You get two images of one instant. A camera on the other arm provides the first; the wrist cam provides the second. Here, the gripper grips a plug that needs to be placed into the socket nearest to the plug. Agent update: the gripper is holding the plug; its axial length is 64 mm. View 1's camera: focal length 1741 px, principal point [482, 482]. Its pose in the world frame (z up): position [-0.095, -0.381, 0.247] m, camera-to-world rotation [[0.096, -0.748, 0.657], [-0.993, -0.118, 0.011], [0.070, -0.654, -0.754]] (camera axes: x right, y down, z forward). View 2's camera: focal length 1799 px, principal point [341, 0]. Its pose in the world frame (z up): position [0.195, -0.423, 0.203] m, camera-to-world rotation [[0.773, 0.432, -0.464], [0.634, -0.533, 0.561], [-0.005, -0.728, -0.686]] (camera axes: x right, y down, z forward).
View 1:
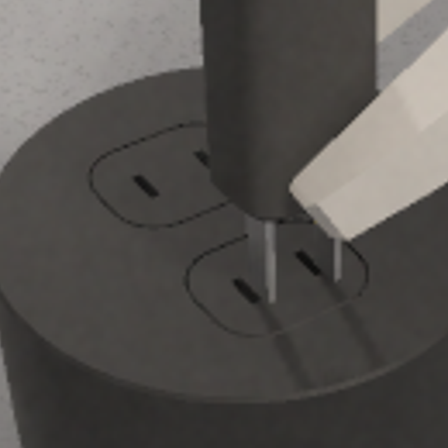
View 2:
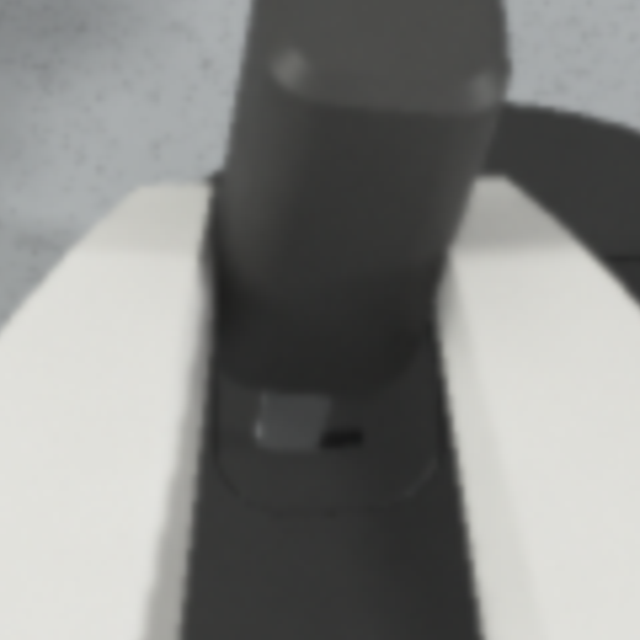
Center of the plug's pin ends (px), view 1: [295, 284]
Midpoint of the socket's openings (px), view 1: [277, 276]
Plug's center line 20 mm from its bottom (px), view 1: [293, 179]
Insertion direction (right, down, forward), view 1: [-0.07, 0.65, 0.75]
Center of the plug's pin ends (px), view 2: [285, 390]
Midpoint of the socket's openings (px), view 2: [325, 387]
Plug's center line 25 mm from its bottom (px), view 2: [318, 256]
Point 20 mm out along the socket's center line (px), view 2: [323, 268]
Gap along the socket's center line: 1 mm
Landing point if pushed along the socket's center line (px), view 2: [285, 396]
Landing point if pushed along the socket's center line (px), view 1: [295, 289]
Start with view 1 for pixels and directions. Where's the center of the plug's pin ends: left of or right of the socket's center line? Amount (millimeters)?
3 mm right
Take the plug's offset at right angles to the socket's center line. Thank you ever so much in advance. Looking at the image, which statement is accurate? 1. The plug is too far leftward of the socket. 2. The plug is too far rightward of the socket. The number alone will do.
2
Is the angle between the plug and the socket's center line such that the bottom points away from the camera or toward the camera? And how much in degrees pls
9.9 deg toward
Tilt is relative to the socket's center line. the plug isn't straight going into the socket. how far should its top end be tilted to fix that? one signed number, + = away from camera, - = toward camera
-9.9°
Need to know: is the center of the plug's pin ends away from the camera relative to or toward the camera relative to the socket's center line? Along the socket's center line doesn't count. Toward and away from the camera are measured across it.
Toward
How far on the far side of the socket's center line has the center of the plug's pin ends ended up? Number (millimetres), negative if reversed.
-3
